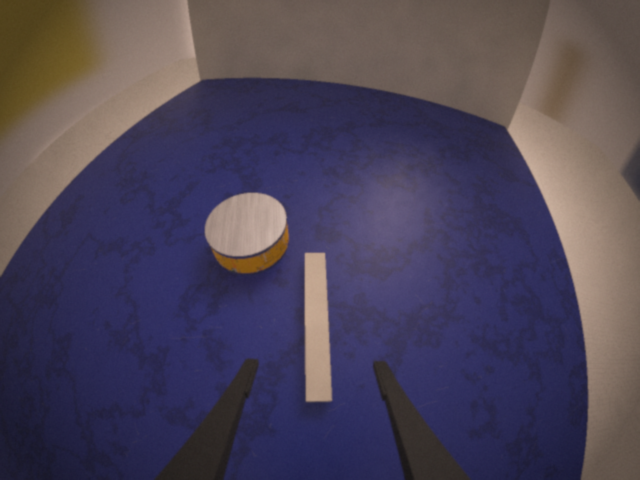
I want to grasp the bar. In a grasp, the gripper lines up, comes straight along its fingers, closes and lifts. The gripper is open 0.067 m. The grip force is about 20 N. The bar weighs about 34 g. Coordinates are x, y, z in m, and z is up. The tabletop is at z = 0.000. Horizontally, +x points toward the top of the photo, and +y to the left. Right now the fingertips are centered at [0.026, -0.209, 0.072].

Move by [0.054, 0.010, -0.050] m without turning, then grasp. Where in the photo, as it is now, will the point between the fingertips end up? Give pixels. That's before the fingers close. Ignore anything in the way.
[304, 311]

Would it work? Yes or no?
No

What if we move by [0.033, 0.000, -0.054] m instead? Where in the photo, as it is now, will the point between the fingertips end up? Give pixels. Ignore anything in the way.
[315, 336]

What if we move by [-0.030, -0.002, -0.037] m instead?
[317, 414]
